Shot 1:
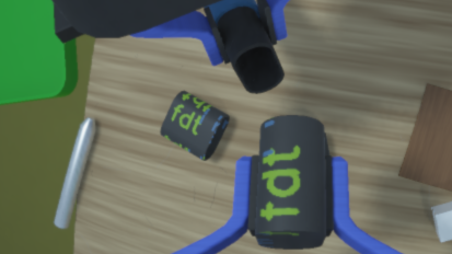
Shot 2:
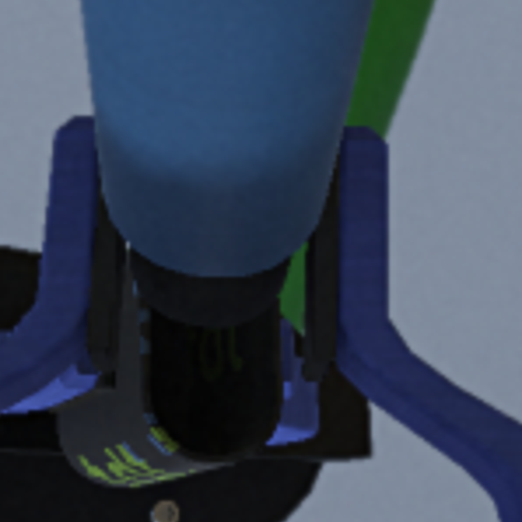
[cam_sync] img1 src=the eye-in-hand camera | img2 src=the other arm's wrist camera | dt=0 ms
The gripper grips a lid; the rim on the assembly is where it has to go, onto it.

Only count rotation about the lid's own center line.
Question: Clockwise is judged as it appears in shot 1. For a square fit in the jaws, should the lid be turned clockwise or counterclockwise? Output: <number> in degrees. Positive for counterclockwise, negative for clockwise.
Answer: 0
